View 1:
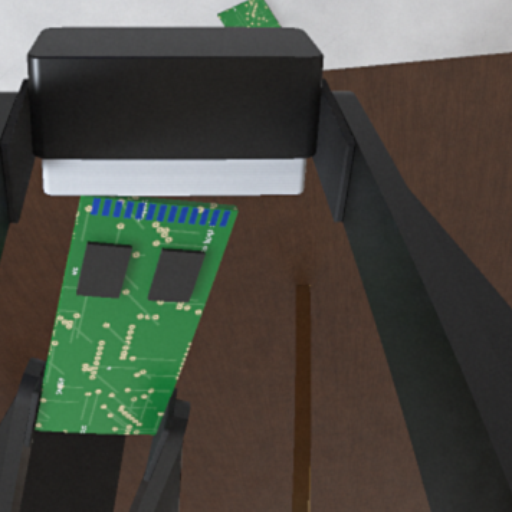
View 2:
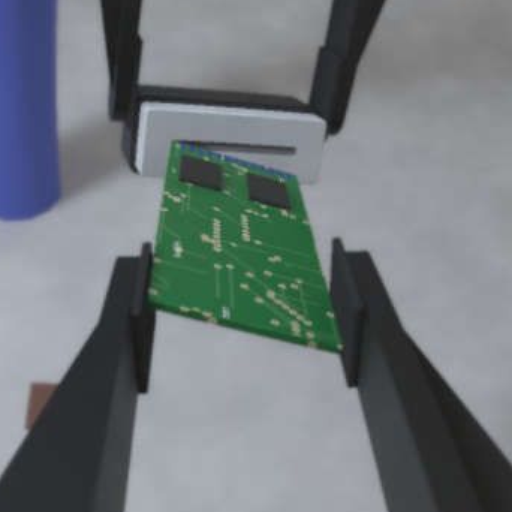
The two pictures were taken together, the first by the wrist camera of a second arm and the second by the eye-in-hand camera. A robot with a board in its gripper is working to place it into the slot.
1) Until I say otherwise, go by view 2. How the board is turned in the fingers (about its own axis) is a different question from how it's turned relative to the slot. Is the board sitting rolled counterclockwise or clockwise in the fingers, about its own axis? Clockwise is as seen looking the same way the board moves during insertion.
Clockwise
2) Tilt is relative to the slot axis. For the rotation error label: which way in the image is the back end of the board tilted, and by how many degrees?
Left, 13°
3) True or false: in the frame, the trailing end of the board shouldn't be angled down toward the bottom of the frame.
True
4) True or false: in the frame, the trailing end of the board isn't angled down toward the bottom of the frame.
False
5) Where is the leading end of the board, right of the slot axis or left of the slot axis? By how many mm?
2 mm left
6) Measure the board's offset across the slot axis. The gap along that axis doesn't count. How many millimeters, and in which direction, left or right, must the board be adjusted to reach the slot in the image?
2 mm, right
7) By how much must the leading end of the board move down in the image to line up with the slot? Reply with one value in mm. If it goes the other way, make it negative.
-1
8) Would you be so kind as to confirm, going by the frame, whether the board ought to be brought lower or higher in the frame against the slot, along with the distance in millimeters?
Higher, 1 mm
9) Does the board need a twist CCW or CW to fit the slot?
It needs a 9° twist CCW.
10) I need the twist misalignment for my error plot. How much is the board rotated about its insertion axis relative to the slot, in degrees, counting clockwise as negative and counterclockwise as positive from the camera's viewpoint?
-9°
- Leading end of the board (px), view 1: (162, 200)
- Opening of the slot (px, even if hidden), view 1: (173, 175)
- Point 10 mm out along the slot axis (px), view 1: (172, 225)
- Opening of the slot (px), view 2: (235, 147)
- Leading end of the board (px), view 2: (233, 160)
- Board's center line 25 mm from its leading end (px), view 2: (237, 205)
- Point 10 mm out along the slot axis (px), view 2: (248, 159)
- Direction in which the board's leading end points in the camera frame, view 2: [-0.02, -0.44, 0.90]
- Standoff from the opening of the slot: 6 mm
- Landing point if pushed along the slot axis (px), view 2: (227, 154)
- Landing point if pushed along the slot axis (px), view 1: (162, 171)
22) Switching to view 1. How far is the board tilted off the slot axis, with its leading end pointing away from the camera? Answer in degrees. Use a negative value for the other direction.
-6
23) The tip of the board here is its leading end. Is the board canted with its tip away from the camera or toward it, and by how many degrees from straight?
Tip toward the camera, 6°
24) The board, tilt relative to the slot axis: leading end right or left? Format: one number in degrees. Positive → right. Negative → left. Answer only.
13
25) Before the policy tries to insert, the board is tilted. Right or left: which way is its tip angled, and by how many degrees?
Right, 13 degrees
